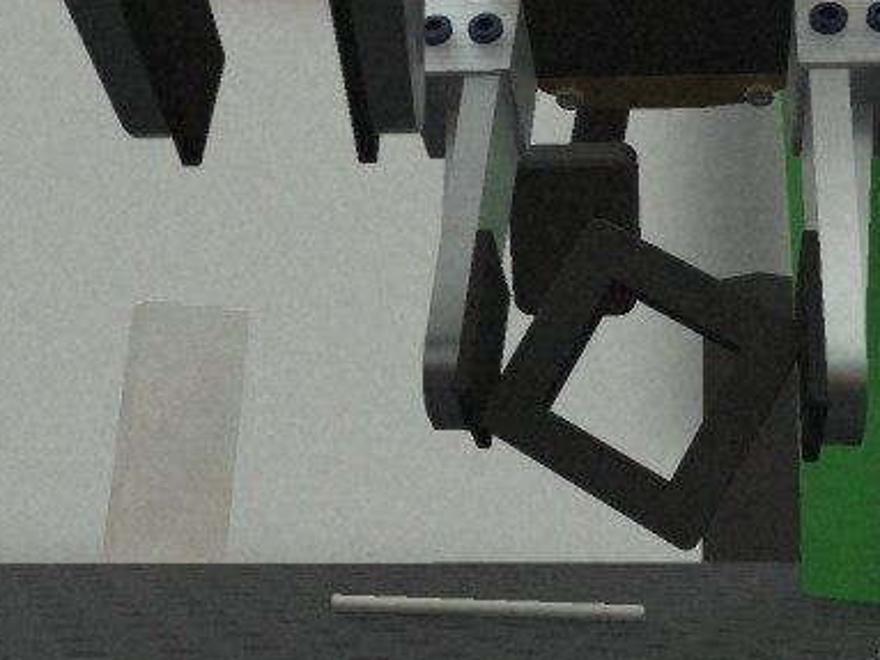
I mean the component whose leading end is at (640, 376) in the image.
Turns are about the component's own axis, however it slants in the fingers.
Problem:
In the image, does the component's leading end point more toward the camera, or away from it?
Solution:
toward
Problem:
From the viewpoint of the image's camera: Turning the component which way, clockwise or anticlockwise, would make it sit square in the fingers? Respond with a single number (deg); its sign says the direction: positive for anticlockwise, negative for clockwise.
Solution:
28
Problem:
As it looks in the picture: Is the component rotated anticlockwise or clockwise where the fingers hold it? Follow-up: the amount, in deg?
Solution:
clockwise, 28°
